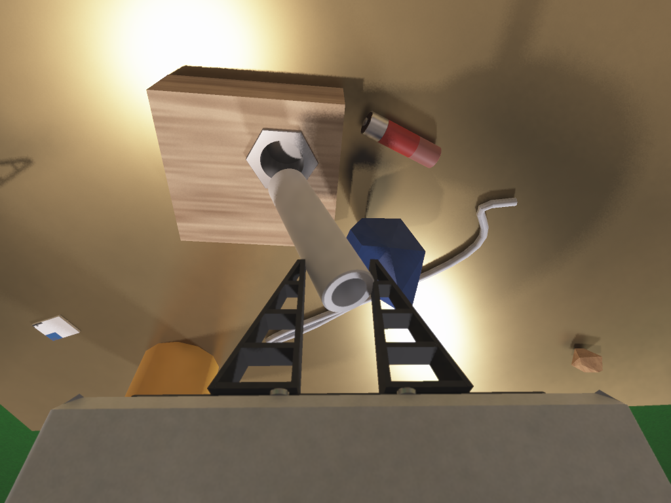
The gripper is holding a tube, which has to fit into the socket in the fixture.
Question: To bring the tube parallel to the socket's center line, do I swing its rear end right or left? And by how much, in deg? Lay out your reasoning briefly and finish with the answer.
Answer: Leading end at [287, 186]
50 mm back along its center line: [318, 239]
If it were straight, that would be at [277, 242]
The difference has a component of 38.8 px right
At about 2.28 px/mm, that's 38.8 / 2.28 = 17.0 mm
Its rear end leans asin(17.0 / 50) = 20° that way, so its leading end points left
Answer: left, 20°

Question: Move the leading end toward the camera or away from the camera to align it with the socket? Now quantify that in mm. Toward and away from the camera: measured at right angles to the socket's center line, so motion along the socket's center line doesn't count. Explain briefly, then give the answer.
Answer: Leading end at [287, 186], socket at [282, 162]
Gap along the axis ≈ 12.9 mm
Pushed straight in, it lands at [289, 176]
Its miss has a component of 12.0 px away from the camera
Scale that way ≈ 1.62 px/mm
Offset = 12.0 / 1.62 = 7.4 mm
Answer: toward, 7.4 mm
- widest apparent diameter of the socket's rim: 45 px
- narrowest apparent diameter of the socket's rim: 40 px
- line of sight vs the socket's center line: 25°
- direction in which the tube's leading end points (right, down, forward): [-0.37, -0.59, 0.72]
